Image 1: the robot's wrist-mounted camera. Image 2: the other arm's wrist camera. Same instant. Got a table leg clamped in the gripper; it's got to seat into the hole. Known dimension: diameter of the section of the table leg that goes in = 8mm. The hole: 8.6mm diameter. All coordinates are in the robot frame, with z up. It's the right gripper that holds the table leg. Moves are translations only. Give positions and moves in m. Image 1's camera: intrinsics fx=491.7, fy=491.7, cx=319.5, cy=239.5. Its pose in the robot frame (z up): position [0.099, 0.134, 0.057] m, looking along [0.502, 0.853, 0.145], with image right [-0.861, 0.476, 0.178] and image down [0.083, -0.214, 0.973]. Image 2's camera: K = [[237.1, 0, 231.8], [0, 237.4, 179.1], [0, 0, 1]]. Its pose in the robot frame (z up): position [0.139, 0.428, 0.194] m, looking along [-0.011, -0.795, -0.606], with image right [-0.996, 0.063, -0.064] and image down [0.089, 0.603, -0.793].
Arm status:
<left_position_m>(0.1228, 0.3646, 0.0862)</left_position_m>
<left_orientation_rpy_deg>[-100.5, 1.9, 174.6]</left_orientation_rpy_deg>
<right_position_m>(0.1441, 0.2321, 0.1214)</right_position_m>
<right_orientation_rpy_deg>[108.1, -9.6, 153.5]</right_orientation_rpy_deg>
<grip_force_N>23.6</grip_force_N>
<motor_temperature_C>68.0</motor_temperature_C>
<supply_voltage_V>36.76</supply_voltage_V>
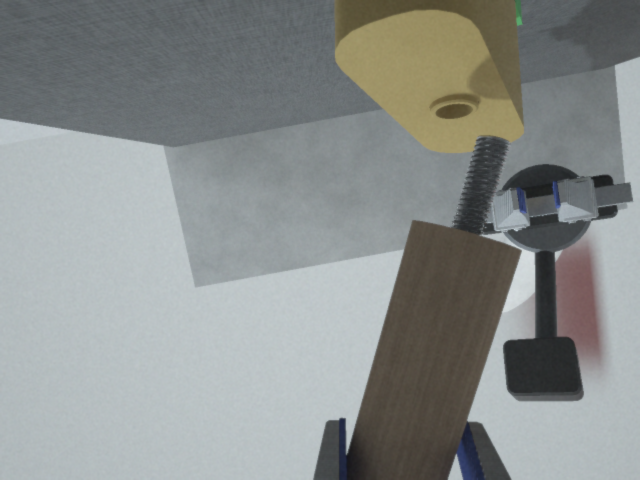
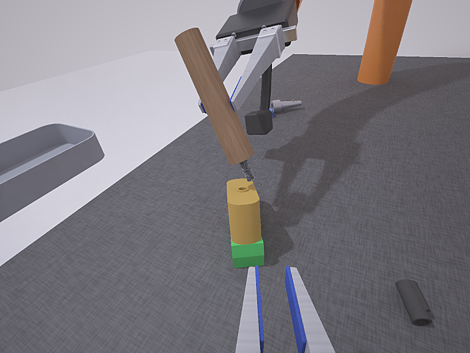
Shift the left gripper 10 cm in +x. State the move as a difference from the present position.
(0.1000, 0.0000, 0.0000)
